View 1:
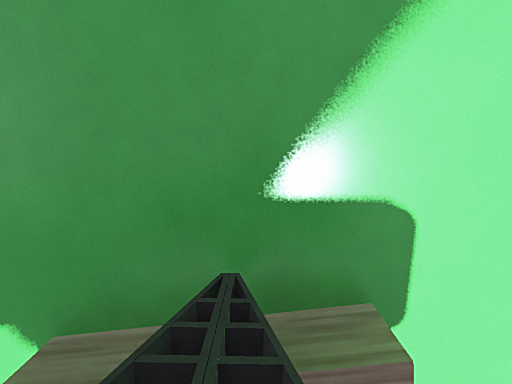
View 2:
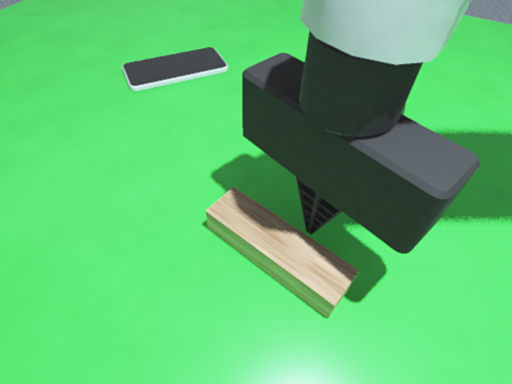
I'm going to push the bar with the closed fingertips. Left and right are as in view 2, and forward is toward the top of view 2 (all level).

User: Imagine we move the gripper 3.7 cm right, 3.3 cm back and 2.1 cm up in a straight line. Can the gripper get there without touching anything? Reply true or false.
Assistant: true
